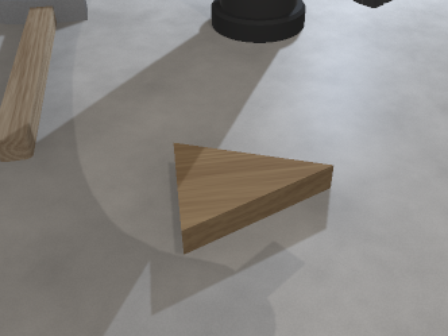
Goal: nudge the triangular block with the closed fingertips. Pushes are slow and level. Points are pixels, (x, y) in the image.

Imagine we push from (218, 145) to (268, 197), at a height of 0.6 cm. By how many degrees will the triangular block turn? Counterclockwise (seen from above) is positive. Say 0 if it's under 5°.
-22
